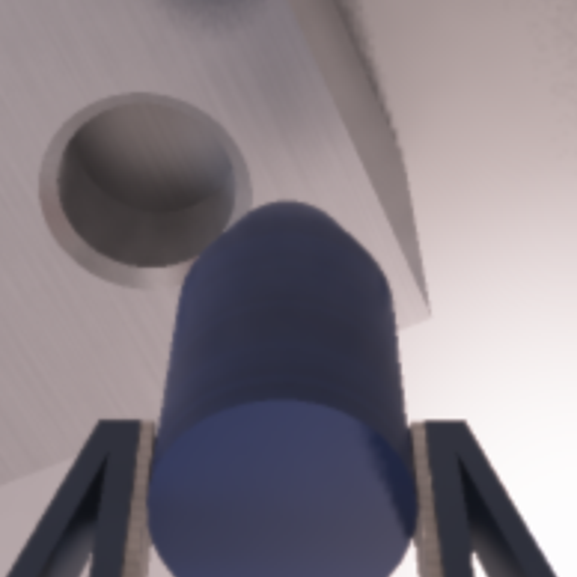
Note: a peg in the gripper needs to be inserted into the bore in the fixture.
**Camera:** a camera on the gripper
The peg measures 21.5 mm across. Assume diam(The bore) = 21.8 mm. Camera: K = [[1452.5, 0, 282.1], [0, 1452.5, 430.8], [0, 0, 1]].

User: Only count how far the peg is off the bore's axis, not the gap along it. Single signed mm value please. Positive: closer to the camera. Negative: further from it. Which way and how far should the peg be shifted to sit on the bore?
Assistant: -4.7

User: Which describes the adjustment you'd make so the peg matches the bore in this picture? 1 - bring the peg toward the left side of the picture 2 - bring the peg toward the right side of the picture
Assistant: 1

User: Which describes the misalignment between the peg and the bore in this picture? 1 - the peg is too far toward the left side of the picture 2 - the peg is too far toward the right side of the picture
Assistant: 2

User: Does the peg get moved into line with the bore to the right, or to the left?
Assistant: left
